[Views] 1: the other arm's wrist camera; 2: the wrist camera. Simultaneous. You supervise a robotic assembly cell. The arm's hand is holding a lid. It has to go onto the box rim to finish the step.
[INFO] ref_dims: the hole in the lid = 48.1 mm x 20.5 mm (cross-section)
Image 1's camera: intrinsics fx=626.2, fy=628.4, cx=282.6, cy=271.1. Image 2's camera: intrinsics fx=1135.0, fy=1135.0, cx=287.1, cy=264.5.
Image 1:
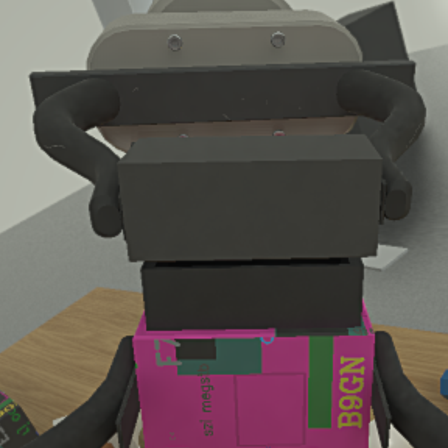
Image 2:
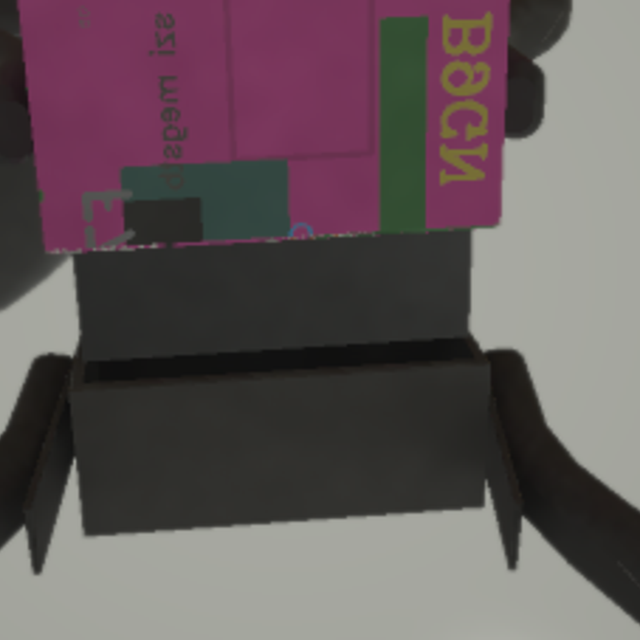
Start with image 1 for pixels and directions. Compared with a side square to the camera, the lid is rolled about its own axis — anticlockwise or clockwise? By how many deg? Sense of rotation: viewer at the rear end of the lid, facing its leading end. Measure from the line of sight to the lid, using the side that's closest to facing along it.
clockwise, 2°
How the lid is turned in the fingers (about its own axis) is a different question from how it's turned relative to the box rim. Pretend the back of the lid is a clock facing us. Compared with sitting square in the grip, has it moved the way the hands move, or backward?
It has moved the way the hands move, 6°.
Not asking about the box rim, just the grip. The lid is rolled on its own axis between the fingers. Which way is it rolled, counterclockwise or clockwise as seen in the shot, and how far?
Clockwise, 6°
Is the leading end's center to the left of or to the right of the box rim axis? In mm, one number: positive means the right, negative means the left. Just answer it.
0.3
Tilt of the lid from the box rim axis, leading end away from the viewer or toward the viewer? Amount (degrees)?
0°
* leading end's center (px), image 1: (254, 239)
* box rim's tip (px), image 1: (253, 250)
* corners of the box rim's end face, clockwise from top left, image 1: (155, 237), (352, 234), (364, 265), (140, 269)
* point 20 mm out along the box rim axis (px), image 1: (251, 162)
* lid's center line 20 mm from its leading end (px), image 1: (251, 150)
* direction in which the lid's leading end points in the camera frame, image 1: [0.01, 0.92, 0.40]
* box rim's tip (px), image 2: (272, 317)
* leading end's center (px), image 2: (274, 336)
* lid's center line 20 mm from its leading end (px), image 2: (278, 470)
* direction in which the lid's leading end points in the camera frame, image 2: [-0.02, -0.94, -0.35]
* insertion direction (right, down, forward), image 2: [-0.03, -0.94, -0.35]
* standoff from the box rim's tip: 2.6 mm
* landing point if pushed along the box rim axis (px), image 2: (274, 318)
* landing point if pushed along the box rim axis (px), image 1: (254, 250)
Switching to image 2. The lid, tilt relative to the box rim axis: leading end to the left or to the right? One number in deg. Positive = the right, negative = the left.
0
